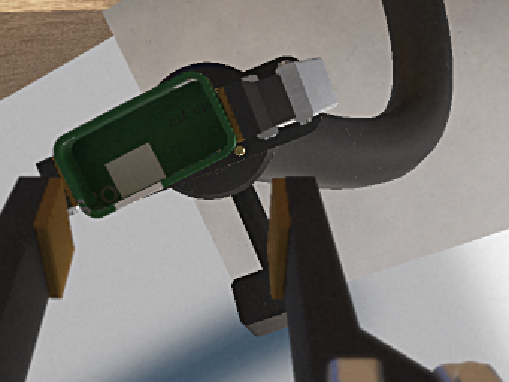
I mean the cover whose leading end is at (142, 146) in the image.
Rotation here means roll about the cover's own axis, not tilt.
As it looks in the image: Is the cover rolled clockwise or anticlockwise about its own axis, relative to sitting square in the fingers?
anticlockwise
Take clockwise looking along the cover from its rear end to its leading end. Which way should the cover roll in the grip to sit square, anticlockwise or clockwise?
anticlockwise
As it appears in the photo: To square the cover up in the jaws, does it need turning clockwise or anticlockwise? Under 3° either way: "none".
clockwise
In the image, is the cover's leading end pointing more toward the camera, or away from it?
toward
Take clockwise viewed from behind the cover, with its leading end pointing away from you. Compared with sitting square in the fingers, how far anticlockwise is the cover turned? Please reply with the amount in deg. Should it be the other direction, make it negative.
-5.0
